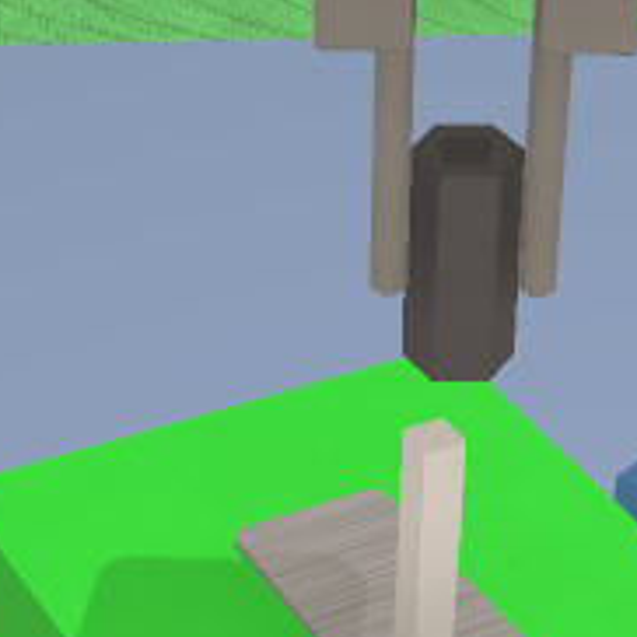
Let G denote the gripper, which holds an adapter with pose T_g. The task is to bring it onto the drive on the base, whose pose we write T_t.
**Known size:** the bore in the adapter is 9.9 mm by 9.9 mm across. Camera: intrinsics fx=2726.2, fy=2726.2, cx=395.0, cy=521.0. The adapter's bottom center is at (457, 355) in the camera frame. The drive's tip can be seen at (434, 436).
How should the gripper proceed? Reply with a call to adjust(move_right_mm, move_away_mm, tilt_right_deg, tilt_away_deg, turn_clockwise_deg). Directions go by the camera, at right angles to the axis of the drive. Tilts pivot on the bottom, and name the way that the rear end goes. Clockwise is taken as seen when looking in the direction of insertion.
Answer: adjust(-3.7, -1.0, 1, 1, -28)
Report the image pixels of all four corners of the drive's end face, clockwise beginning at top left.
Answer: (402, 430), (442, 418), (467, 441), (426, 454)
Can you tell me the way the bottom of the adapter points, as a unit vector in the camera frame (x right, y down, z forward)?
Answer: [-0.02, 0.79, 0.61]
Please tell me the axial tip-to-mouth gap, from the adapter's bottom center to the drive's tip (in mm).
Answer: 19
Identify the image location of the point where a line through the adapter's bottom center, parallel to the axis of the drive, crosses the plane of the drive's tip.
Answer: (453, 434)
